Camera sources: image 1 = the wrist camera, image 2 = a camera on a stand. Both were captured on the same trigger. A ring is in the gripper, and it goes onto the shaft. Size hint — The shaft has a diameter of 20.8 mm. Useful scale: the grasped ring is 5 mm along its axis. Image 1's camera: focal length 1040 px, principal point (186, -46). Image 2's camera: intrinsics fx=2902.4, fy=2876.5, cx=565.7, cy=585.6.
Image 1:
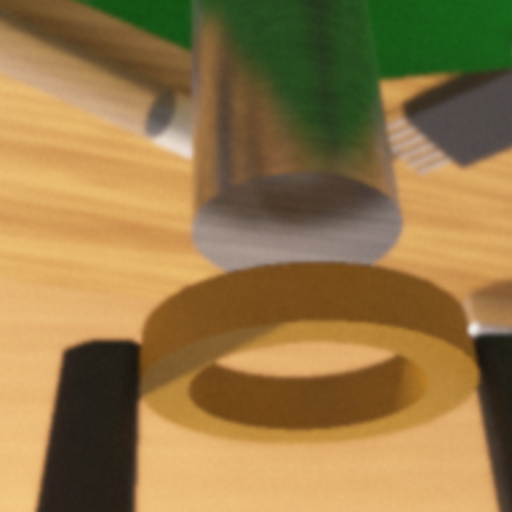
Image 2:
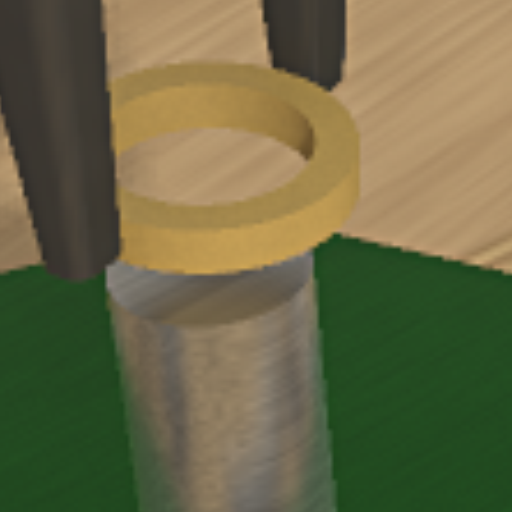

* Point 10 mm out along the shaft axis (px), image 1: (304, 329)
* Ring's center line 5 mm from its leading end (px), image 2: (204, 144)
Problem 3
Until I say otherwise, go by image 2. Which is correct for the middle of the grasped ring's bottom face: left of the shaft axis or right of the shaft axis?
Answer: Right
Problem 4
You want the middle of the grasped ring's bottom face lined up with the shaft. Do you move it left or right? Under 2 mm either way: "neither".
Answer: neither
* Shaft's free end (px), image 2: (209, 267)
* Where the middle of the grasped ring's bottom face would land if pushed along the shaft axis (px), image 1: (295, 237)
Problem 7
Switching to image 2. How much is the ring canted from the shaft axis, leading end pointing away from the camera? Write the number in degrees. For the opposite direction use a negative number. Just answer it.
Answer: 2
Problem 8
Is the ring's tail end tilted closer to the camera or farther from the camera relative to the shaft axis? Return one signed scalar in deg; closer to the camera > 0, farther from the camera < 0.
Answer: 2
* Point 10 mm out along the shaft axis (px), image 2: (199, 183)
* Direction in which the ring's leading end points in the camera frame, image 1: [0.00, -0.74, 0.67]
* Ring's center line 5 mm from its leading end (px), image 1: (307, 388)
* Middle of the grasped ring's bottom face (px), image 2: (207, 187)
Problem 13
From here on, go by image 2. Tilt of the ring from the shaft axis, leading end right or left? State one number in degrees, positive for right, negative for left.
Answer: -3
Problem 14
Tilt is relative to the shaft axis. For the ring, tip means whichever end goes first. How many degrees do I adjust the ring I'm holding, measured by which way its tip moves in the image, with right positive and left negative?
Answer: 3°
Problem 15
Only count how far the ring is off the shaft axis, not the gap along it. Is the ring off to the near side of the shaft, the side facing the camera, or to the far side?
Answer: near
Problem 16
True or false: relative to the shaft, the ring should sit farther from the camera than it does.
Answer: True
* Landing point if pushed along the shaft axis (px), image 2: (217, 270)
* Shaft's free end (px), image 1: (296, 231)
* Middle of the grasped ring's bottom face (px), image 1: (303, 332)
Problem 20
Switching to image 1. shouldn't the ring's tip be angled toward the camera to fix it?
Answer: no
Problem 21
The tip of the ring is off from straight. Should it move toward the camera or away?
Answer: away
